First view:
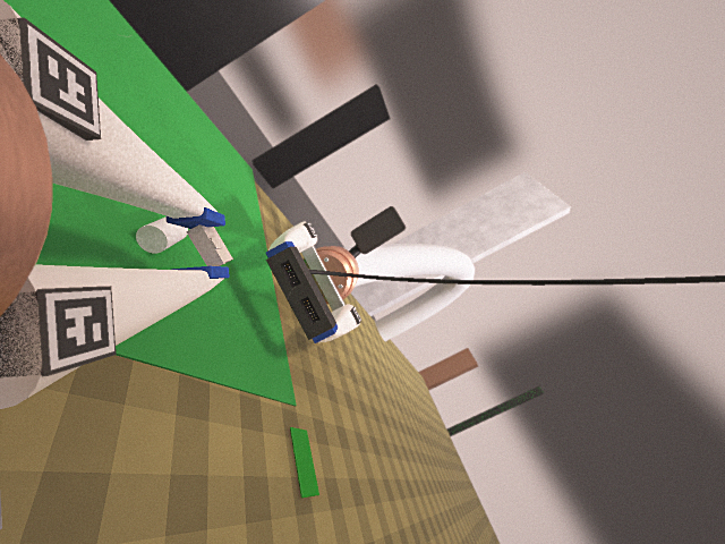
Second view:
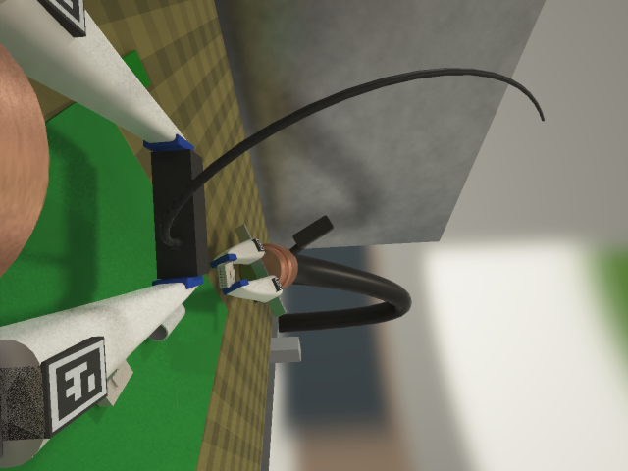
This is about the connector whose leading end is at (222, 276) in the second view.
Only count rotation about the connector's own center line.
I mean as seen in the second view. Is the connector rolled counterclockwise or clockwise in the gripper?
Clockwise
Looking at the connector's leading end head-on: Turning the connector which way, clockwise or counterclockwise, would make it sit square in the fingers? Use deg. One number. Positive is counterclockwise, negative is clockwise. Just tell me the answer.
23
